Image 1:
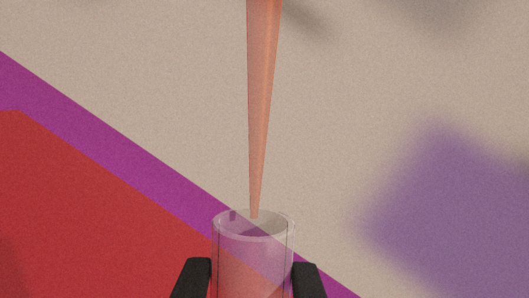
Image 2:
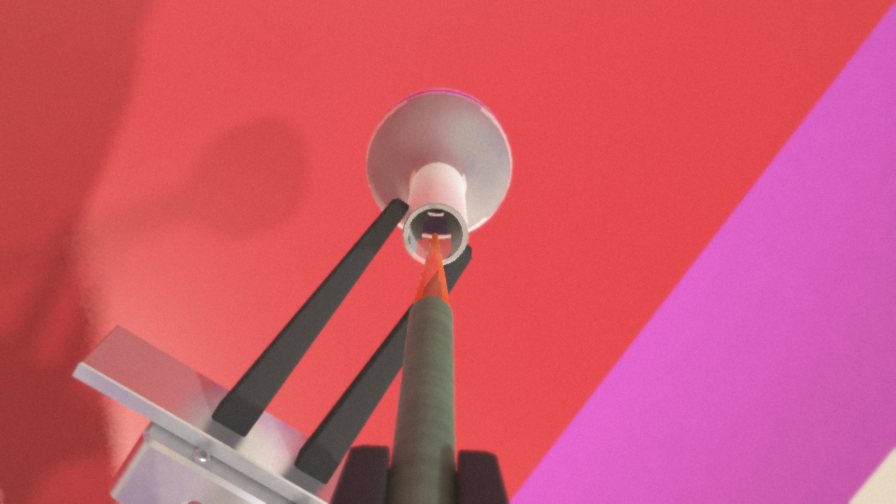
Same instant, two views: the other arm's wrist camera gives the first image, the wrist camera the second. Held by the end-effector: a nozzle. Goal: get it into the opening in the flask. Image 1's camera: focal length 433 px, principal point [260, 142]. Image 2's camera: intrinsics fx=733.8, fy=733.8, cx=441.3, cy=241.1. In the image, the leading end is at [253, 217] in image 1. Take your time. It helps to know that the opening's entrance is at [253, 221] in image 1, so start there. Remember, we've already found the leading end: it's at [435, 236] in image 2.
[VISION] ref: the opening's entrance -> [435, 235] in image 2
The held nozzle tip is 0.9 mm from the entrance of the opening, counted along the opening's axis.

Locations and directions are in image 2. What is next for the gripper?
It's lined up and straight, so guide it straight in.
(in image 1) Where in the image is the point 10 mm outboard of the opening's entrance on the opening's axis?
[255, 174]
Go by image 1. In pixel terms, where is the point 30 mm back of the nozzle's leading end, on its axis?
[260, 69]
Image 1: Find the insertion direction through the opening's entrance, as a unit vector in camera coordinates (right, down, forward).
[-0.05, 0.97, 0.22]
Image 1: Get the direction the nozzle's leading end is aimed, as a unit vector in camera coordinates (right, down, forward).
[-0.05, 0.97, 0.22]
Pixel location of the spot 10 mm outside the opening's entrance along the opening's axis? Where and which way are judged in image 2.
[434, 246]
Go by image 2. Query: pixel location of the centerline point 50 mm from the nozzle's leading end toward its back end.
[431, 311]
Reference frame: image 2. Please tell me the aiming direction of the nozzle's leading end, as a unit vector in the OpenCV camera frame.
[0.01, -0.30, 0.95]
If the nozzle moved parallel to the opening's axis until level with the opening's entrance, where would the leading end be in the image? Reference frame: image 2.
[435, 235]
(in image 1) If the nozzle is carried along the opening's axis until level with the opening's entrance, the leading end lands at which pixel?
[253, 221]
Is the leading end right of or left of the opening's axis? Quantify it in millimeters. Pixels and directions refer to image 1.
0.0 mm
